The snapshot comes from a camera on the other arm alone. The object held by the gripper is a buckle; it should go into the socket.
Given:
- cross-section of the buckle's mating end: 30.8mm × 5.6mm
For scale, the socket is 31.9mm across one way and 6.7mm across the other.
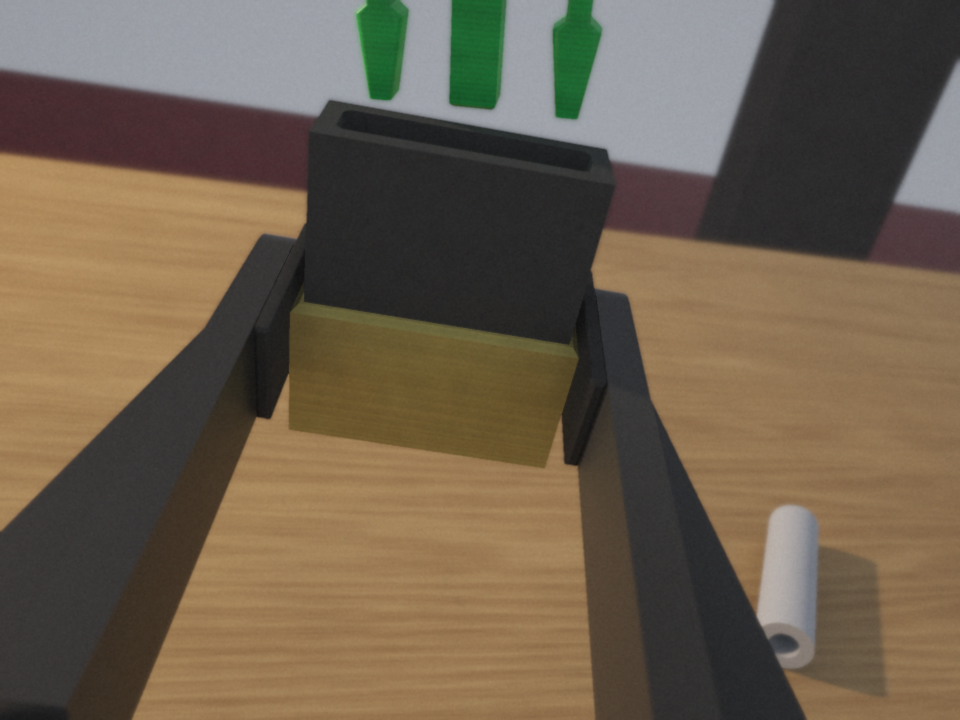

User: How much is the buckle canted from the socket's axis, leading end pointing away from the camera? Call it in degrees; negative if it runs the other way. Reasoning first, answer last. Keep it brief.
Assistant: If it were straight, the buckle would be seen about 72° from end-on
It's seen about 72° from end-on
Its back end leans 72 - 72 = 0°
Final answer: 0

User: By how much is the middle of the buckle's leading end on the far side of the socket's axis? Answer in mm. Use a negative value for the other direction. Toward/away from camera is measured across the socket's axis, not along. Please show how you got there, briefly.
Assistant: Leading end at [475, 102], socket at [467, 140]
Gap along the axis ≈ 1.7 mm
Pushed straight in, it lands at [472, 115]
Its miss has a component of 25.4 px further from the camera
Scale that way ≈ 2.75 px/mm
Offset = 25.4 / 2.75 = 9.2 mm
Final answer: 9.2

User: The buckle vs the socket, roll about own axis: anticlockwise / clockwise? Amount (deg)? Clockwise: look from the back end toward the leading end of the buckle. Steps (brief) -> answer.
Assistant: Across its leading end, its midline runs from [373, 92] to [579, 113]
Matched to the socket, that would run from [371, 96] to [579, 109]
So it's rolled about 6° clockwise
Final answer: 6° clockwise

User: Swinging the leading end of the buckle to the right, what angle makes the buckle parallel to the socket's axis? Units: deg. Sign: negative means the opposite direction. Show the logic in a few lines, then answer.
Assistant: Leading end at [475, 102]
10 mm back along its center line: [478, 22]
If it were straight, that would be at [487, 23]
The difference has a component of 9.1 px to the left
At about 8.02 px/mm, that's 9.1 / 8.02 = 1.1 mm
Its back end leans asin(1.1 / 10) = 6° that way, so its leading end points to the right
Final answer: -6
